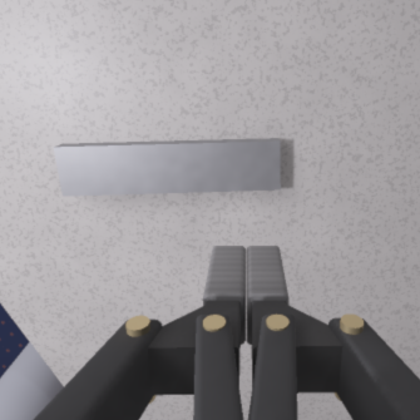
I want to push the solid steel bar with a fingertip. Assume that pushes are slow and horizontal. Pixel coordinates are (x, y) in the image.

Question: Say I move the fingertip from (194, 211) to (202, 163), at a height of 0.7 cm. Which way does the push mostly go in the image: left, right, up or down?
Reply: up

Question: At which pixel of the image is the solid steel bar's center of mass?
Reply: (171, 166)

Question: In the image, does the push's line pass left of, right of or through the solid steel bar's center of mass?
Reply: Right of it

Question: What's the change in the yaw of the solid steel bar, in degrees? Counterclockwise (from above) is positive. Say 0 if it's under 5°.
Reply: 18
